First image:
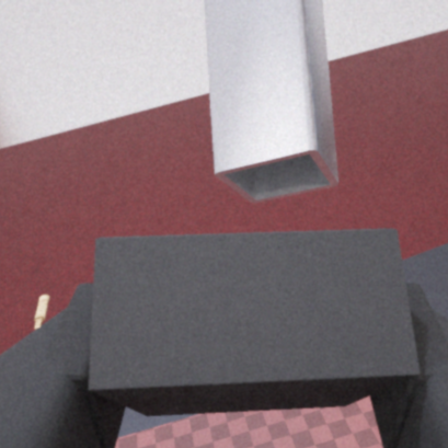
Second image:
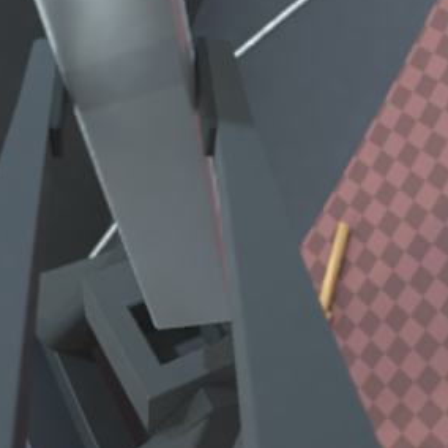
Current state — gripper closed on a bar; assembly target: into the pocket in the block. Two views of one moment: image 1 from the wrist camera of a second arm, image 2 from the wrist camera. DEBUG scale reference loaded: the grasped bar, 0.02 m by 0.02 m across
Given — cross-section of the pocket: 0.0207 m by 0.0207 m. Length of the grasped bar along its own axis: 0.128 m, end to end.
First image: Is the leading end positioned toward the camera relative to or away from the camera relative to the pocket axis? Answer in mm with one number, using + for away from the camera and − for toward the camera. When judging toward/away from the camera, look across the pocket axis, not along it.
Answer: 1.3
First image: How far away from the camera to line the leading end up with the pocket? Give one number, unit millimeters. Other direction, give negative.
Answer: -1.3
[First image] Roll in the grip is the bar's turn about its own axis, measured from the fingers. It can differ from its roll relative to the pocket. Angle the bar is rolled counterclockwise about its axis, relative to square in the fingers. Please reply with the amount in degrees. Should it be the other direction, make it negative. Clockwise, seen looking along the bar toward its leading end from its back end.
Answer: 0
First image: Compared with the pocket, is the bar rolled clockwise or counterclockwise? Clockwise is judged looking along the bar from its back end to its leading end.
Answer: Clockwise
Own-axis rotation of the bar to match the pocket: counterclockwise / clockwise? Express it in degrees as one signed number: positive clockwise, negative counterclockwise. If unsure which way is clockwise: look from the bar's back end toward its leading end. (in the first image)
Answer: -25
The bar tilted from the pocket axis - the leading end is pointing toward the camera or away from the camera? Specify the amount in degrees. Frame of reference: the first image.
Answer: 12° away
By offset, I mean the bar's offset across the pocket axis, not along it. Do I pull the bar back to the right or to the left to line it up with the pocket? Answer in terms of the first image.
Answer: left
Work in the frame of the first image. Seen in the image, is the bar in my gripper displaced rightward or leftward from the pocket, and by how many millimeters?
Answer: Rightward, 4.2 mm
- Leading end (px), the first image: (279, 179)
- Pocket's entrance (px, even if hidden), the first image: (265, 276)
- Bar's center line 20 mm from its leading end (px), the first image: (272, 84)
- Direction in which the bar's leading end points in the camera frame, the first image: [0.07, 0.99, -0.09]
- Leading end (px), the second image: (192, 290)
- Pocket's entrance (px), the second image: (178, 320)
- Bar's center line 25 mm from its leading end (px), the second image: (178, 236)
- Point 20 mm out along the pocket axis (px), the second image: (181, 281)
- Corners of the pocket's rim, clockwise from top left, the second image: (128, 306), (192, 280), (229, 334), (162, 364)
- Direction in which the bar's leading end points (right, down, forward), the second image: [0.18, 0.73, 0.66]
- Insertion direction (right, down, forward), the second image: [-0.01, 0.79, 0.62]
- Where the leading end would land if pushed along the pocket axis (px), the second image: (188, 331)
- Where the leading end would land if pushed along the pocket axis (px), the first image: (287, 277)
